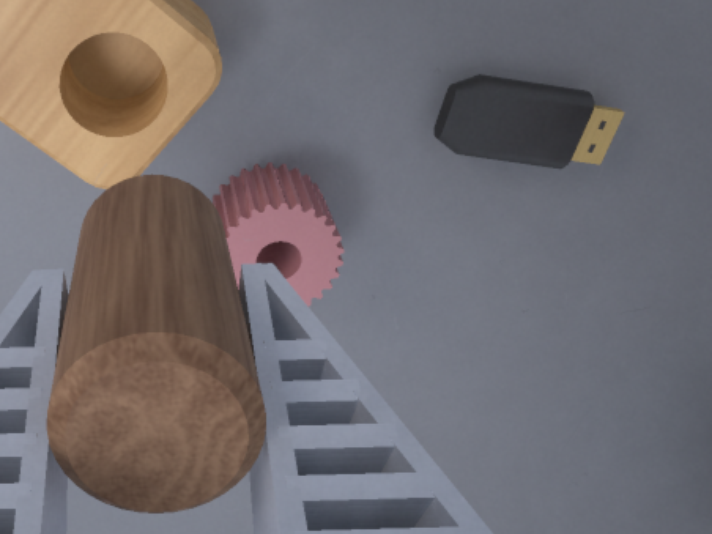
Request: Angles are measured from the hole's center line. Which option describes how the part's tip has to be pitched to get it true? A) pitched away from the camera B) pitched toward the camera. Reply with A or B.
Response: B

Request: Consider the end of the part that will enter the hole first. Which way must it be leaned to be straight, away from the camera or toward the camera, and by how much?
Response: Toward the camera, 6°

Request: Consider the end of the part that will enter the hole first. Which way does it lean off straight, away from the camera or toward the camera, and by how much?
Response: Away from the camera, 6°

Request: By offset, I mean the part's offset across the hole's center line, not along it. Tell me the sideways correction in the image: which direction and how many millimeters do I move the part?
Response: Left, 7.5 mm

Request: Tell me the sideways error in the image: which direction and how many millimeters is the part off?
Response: Right, 7.5 mm

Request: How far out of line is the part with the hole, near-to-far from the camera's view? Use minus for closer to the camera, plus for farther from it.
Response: +3.3 mm
